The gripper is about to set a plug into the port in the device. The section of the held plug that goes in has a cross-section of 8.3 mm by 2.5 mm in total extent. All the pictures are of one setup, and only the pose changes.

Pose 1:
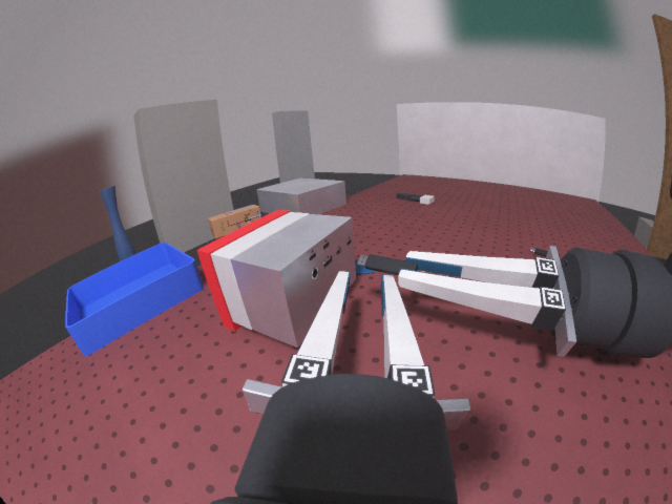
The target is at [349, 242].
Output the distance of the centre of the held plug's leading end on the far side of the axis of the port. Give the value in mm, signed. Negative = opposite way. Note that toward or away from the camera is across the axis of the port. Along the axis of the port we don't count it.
-23.8
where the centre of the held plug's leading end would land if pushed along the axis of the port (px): [334, 255]
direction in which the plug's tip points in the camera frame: [-0.84, -0.15, 0.52]

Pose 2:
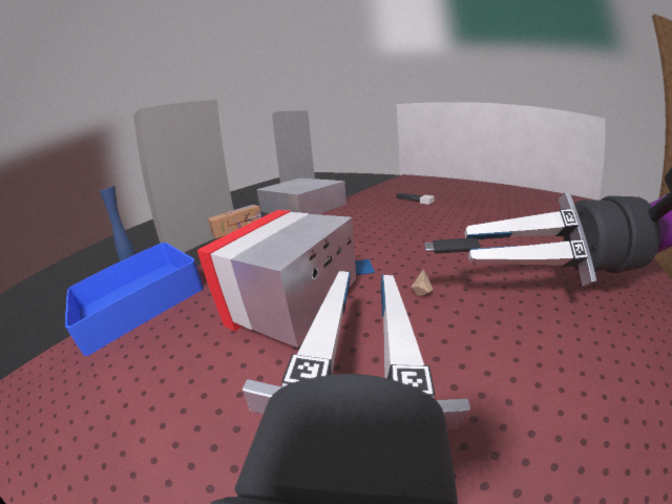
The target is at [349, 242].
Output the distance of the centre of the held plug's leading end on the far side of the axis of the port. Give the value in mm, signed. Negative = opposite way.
-1.9
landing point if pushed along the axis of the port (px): [348, 238]
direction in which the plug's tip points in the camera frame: [-0.98, 0.06, 0.20]

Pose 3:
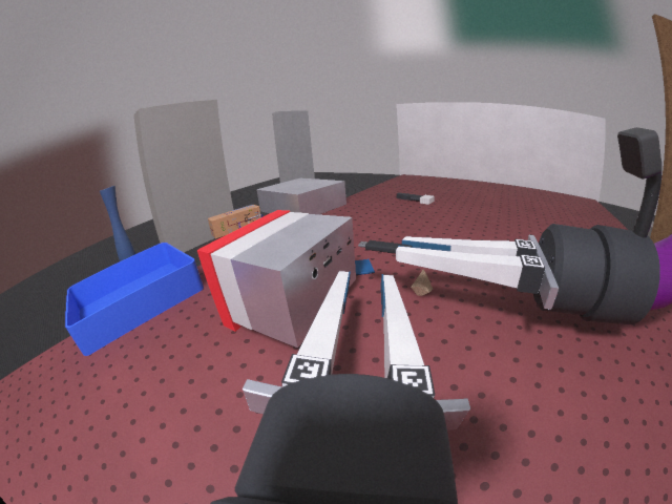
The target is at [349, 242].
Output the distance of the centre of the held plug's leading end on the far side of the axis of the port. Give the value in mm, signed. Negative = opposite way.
0.0
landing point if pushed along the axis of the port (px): [349, 242]
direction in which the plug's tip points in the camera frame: [-0.89, -0.11, 0.44]

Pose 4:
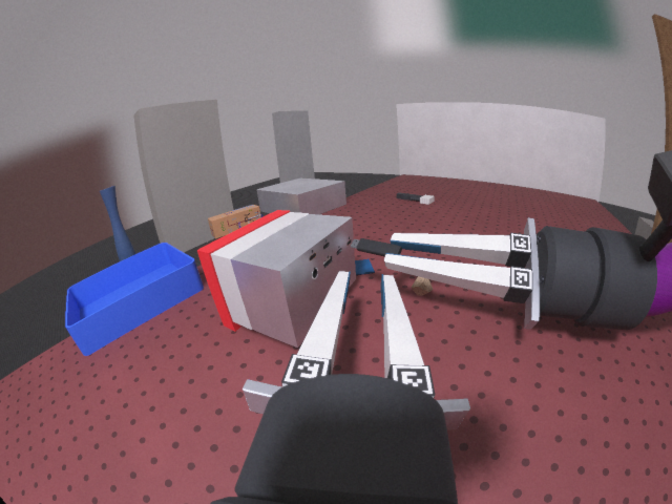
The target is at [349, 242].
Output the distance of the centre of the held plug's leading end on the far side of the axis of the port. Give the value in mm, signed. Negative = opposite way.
0.0
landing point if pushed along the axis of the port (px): [349, 242]
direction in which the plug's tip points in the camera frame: [-0.80, -0.17, 0.57]

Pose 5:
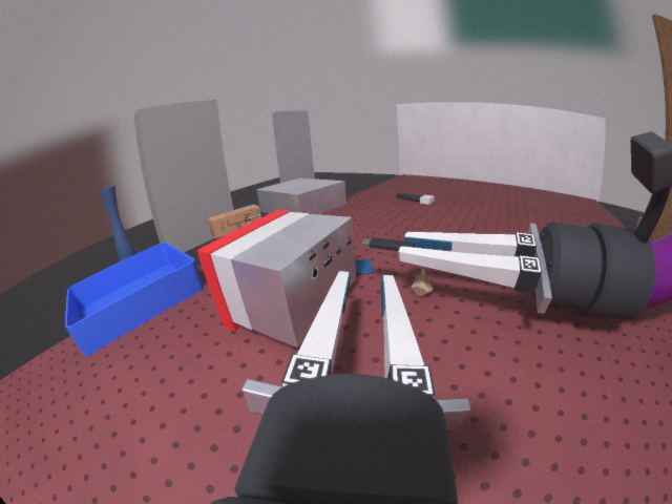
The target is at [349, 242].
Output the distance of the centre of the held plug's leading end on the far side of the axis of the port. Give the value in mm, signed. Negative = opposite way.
6.7
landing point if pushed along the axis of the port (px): [352, 240]
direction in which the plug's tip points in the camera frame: [-0.89, -0.11, 0.44]

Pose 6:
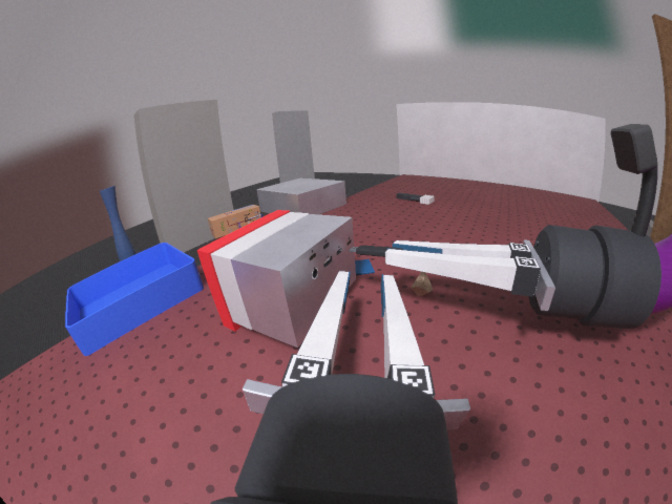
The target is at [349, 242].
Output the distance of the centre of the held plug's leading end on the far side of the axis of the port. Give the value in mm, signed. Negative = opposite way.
-3.6
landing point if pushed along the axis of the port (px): [346, 248]
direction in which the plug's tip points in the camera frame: [-0.84, -0.06, 0.54]

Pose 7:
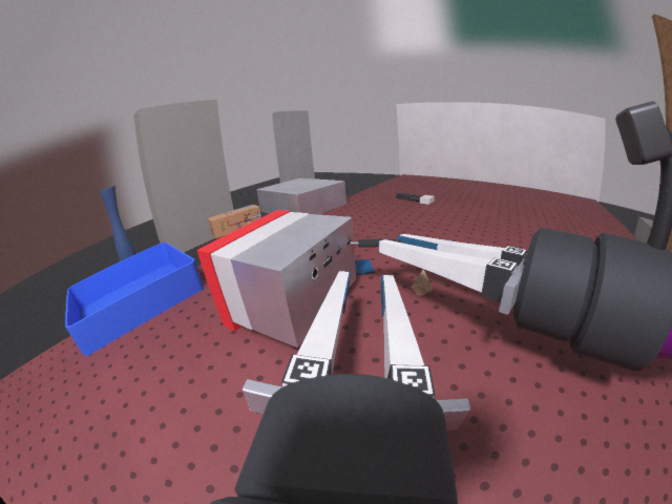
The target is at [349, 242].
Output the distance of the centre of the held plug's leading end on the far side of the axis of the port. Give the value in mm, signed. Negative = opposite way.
-3.1
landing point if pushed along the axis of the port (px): [347, 243]
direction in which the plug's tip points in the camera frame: [-1.00, 0.01, -0.02]

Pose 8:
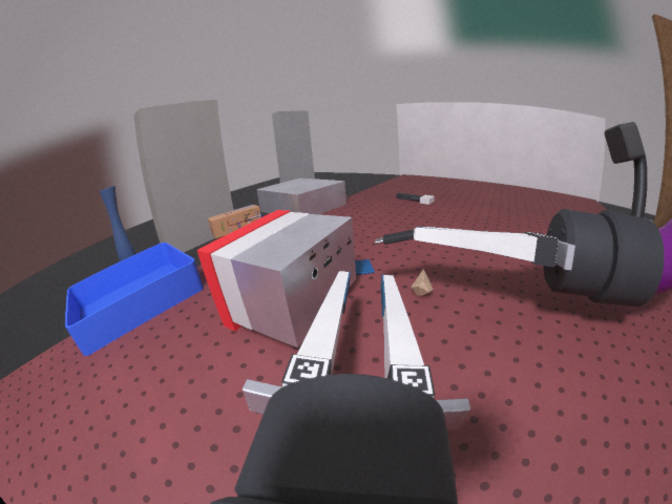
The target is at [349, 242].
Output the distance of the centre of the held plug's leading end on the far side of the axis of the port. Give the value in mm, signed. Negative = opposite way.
0.6
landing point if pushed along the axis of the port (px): [349, 238]
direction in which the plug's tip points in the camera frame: [-0.95, 0.19, 0.26]
